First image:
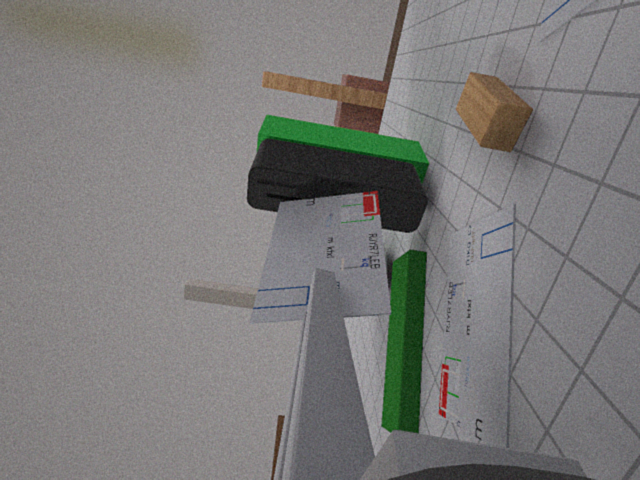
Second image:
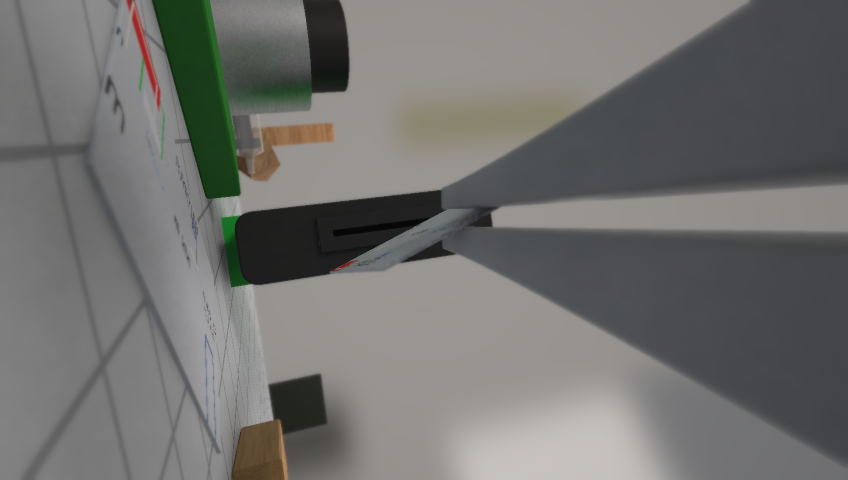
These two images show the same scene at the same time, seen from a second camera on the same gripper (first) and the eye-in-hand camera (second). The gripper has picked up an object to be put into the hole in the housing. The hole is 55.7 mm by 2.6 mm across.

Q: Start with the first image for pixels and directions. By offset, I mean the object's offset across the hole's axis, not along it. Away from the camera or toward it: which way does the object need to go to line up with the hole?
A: away
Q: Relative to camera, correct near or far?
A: Far
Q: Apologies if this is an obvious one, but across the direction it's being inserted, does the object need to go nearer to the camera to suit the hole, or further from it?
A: further
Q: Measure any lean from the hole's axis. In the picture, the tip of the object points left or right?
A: right
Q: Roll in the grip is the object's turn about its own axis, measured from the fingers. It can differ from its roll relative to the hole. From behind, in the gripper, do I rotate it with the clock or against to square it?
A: with
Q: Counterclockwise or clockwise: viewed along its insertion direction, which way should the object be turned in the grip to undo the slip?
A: It should be turned clockwise in the grip.
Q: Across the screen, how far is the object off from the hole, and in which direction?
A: 6 mm to the right
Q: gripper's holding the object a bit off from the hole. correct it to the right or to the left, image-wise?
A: to the left
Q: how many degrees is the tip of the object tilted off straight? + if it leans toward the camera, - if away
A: +2.9°
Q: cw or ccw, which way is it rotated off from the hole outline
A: ccw
